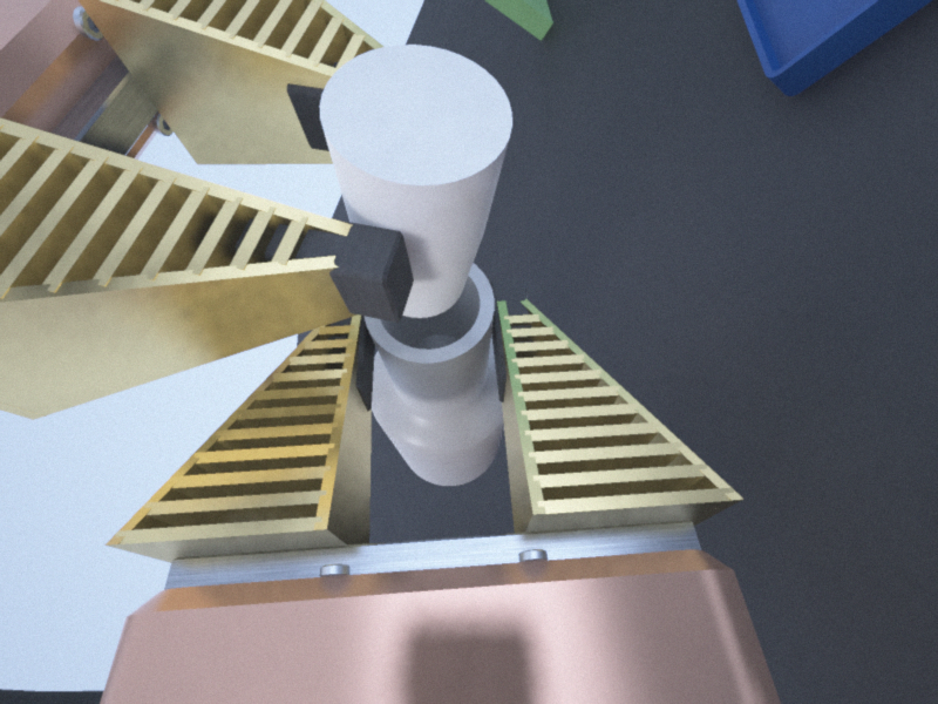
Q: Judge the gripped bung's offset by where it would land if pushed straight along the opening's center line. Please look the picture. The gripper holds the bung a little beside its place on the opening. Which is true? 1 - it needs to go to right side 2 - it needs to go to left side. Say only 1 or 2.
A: 1

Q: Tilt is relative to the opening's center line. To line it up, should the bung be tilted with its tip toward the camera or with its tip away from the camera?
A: Tilt it 3° with its tip toward the camera.

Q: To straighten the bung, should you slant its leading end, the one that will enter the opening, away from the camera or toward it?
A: toward

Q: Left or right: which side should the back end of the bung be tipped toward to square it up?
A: Left

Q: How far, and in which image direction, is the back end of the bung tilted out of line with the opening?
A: 5° to the right

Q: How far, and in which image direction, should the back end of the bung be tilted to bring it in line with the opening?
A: 5° to the left

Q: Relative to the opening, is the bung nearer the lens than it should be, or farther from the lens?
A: Farther

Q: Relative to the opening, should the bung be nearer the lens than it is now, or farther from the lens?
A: Nearer
